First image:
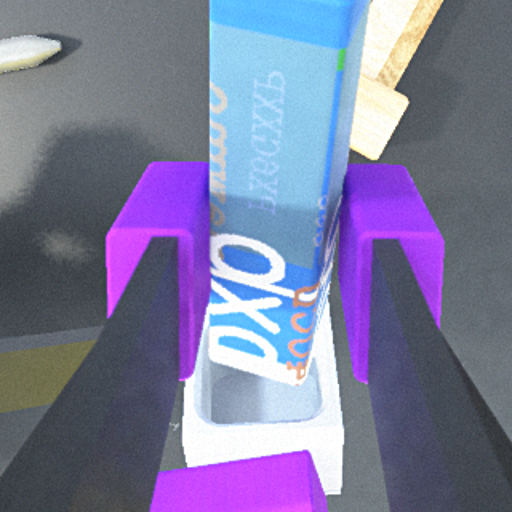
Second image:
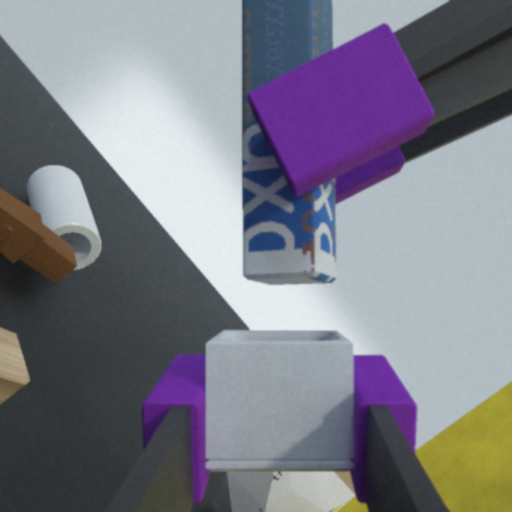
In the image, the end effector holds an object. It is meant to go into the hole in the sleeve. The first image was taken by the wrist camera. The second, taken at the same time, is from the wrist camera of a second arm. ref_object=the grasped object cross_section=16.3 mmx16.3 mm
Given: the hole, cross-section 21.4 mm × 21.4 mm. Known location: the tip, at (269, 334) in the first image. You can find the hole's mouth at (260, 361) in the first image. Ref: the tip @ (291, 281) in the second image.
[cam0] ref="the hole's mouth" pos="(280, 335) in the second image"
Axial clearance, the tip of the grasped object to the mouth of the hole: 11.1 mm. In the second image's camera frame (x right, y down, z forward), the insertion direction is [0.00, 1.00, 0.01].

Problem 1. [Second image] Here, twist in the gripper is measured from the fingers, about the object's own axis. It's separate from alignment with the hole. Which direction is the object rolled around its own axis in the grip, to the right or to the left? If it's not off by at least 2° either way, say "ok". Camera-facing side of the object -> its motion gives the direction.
Left
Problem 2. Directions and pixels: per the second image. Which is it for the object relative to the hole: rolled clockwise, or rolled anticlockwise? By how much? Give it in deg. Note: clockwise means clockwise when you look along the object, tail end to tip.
20° clockwise
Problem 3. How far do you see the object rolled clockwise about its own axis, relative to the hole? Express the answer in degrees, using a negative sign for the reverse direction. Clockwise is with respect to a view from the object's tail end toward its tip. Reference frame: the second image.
+20
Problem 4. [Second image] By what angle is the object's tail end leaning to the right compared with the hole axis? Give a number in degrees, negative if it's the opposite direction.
0
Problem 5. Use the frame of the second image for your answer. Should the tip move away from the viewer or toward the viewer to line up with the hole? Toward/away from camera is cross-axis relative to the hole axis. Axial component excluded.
Toward
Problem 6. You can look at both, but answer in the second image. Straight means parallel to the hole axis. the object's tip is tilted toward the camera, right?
yes
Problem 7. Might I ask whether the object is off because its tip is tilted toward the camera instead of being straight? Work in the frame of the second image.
Yes
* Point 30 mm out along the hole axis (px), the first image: (252, 251)
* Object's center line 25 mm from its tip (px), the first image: (276, 233)
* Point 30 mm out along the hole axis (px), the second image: (280, 190)
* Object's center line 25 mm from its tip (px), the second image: (290, 165)
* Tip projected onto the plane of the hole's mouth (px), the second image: (291, 334)
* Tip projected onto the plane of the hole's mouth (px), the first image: (271, 372)
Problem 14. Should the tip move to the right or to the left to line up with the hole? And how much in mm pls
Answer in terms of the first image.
1.8 mm left
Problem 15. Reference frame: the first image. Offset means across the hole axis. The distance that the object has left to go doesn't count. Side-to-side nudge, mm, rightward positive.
-1.8 mm
